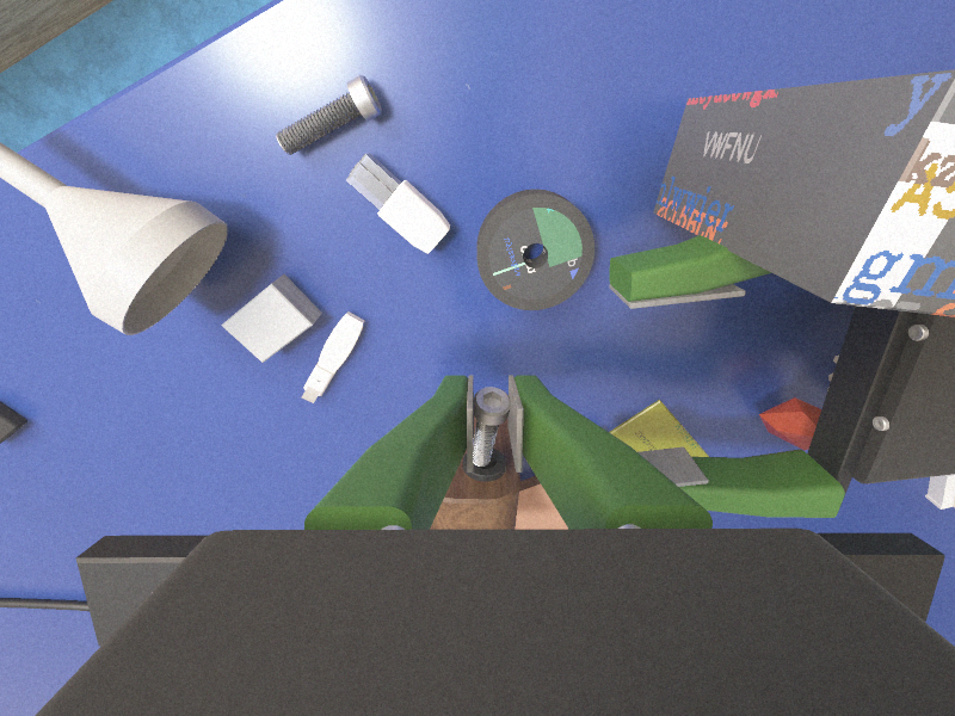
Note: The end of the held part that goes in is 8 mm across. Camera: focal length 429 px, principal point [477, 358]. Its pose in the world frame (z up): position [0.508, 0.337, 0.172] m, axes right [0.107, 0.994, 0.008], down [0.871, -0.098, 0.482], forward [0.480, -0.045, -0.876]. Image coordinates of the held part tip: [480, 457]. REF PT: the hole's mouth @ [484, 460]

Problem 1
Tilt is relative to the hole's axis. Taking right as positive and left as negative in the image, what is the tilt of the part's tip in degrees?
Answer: -5.0°
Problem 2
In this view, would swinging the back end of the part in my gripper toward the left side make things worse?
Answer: No
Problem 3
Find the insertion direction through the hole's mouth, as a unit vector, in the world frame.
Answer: [0.99, -0.14, 0.00]
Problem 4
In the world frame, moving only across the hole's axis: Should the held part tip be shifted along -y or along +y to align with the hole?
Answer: +y
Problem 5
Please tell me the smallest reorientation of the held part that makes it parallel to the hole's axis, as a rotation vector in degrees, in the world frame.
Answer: [-2, -17, 4]
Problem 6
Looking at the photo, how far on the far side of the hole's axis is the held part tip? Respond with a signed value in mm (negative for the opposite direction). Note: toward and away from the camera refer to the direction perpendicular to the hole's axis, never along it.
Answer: 0
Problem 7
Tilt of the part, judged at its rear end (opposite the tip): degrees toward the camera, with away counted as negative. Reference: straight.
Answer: 16.7°
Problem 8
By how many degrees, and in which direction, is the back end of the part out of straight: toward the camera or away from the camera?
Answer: 16.7°, toward the camera
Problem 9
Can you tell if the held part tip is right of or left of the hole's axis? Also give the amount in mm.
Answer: 2 mm left
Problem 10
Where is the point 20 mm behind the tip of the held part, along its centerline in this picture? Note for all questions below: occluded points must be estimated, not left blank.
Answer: [486, 427]
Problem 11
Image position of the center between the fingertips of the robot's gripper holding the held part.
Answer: [490, 401]
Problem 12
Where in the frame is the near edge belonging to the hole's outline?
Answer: [484, 468]
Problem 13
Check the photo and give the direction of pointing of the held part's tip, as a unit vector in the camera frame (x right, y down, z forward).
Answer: [-0.11, 0.69, 0.71]
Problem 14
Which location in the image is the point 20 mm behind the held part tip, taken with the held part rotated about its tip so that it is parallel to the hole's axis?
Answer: [482, 415]
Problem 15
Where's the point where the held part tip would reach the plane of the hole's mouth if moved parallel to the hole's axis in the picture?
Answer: [480, 460]
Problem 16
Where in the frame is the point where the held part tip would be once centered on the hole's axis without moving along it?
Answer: [484, 457]
